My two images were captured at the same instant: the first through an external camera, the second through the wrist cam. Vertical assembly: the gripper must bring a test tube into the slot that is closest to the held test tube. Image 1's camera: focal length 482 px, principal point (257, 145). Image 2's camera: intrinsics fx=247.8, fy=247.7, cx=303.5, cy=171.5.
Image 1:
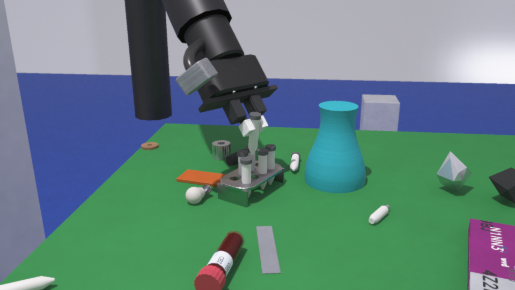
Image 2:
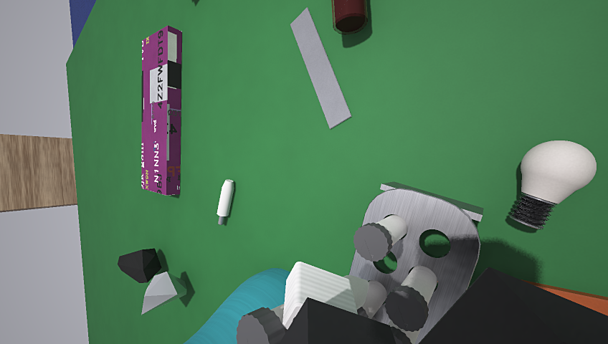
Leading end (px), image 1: (252, 154)
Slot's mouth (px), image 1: (254, 176)
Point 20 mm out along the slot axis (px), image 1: (254, 162)
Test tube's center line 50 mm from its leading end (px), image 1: (255, 118)
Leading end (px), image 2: (365, 283)
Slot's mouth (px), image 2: (384, 260)
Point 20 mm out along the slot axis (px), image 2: (369, 274)
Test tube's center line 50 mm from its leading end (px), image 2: (270, 336)
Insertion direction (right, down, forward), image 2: [0.60, -0.03, 0.80]
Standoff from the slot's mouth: 30 mm
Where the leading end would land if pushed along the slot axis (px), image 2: (389, 260)
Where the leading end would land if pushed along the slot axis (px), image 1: (252, 176)
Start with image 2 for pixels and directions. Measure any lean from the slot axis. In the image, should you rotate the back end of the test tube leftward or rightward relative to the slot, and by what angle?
Rightward, 6°
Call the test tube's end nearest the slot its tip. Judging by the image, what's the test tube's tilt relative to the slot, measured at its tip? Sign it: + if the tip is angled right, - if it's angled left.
6°
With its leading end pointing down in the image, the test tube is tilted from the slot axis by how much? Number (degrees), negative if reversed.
4
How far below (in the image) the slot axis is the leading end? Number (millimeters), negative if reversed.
-1
